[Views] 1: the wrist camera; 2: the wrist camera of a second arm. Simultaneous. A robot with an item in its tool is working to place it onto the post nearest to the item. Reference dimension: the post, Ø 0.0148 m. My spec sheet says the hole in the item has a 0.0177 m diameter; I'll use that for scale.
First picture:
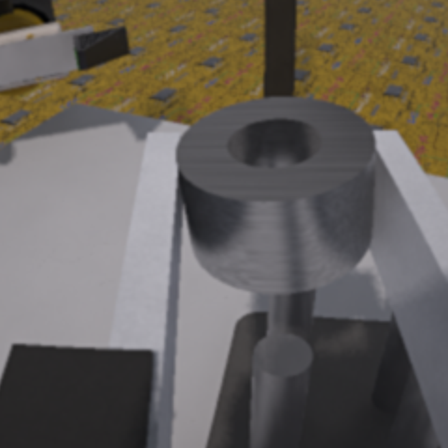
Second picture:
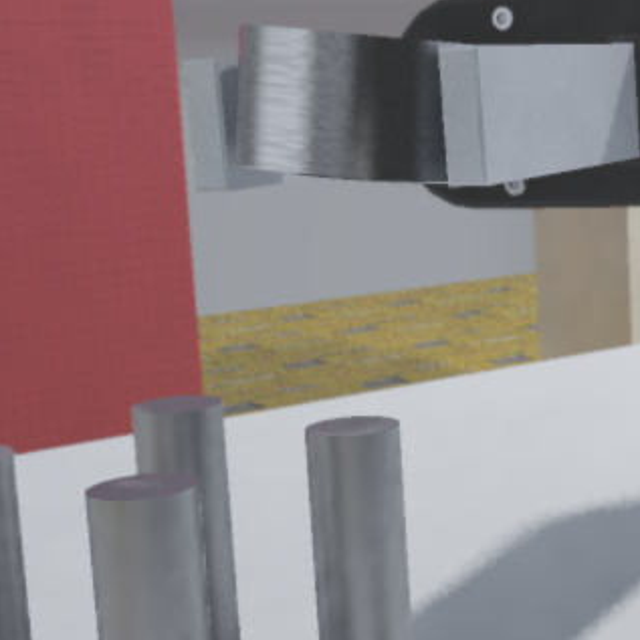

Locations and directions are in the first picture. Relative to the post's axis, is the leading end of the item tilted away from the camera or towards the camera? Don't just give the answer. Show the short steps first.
If it were straight, the item would be seen about 54° from end-on
It's seen about 51° from end-on
Its rear end leans 54 - 51 = 3° towards the camera, so its leading end points away from the camera
=> away
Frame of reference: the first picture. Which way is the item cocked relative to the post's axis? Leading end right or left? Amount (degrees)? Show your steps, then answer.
Leading end at [281, 230]
20 mm back along its center line: [275, 146]
If it were straight, that would be at [285, 142]
The difference has a component of 9.9 px left
At about 5.39 px/mm, that's 9.9 / 5.39 = 1.8 mm
Its rear end leans asin(1.8 / 20) = 5° that way, so its leading end points right
=> right, 5°
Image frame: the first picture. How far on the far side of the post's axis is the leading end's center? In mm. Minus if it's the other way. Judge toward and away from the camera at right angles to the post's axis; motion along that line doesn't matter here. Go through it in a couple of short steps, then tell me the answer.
The first picture: leading end at [281, 230], post at [283, 354]
The second picture: leading end at [359, 171], post at [352, 425]
Let g be the gap along the axis, d the offset away from the first picture's camera, and s the offset to the right in the first picture
s ≈ -2.3 mm
In the first picture it looks 25.0 mm out along the axis: 0.67 g + 0.74 d + 0.01 s = 25.0
In the second picture it looks 39.5 mm out along the axis: 0.98 g - 0.16 d + 0.14 s = 39.5
Solving: g = 40.2 mm, d = -2.6 mm
=> -2.6
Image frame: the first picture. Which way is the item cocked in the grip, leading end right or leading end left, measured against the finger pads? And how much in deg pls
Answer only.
right, 7°
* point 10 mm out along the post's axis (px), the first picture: [285, 326]
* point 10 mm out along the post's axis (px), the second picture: [348, 364]
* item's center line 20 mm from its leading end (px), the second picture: [365, 41]
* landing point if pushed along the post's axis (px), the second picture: [374, 423]
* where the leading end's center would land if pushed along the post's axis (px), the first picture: [273, 361]
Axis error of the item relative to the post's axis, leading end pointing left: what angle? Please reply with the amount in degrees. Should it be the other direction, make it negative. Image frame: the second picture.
6
